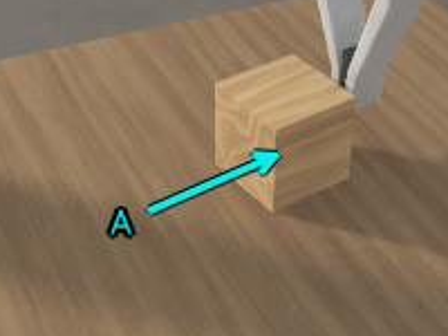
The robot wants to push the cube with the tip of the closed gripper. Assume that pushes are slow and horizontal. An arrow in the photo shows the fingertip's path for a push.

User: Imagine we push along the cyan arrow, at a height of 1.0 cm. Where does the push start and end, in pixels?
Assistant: From [150, 210] to [275, 155]

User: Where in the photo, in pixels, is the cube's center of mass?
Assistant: [283, 131]

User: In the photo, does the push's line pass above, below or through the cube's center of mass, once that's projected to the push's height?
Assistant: Through it

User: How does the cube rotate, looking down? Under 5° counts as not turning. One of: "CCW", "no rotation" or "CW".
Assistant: no rotation
